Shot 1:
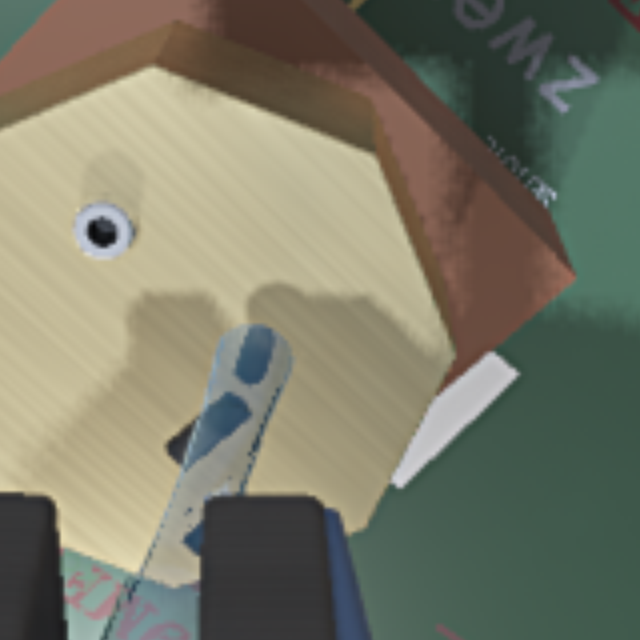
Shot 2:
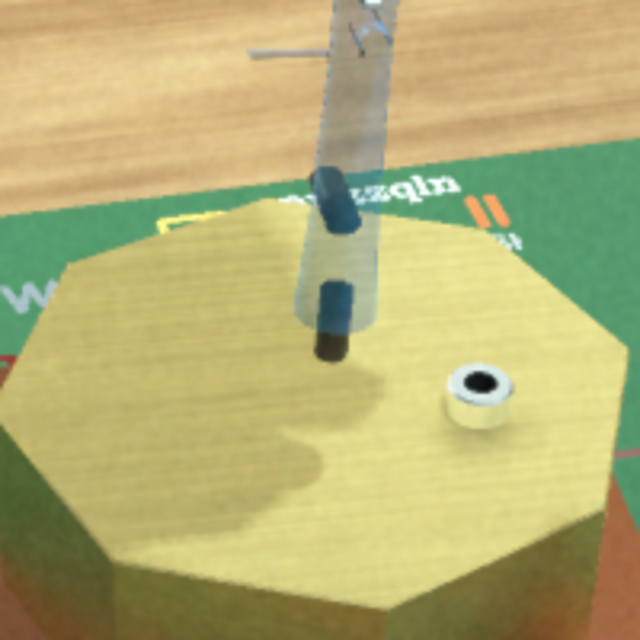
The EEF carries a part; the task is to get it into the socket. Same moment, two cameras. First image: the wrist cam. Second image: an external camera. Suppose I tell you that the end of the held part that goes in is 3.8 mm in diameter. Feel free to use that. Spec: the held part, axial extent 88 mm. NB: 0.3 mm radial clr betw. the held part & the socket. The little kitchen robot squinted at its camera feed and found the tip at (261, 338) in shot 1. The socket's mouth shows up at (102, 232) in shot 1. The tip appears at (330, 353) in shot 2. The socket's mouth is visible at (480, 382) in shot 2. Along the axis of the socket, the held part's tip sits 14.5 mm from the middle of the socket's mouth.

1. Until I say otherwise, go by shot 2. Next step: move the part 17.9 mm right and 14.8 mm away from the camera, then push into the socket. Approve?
No. Swing the part's rear end 2 deg left and 5 deg toward the camera, pivoting on its tip. Then make that move, and guide it straight in.
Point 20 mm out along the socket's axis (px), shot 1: (74, 292)
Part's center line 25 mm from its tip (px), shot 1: (226, 439)
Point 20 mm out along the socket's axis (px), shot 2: (493, 250)
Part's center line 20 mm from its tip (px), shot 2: (345, 201)
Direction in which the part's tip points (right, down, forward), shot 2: [-0.09, 0.86, 0.50]
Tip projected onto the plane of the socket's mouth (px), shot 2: (326, 450)
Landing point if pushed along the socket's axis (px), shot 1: (267, 291)

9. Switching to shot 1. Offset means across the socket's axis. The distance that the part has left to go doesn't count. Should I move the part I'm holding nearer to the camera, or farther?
I should move it nearer.

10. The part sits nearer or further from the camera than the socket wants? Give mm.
Further, 1.5 mm.

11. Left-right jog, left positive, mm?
23.2 mm
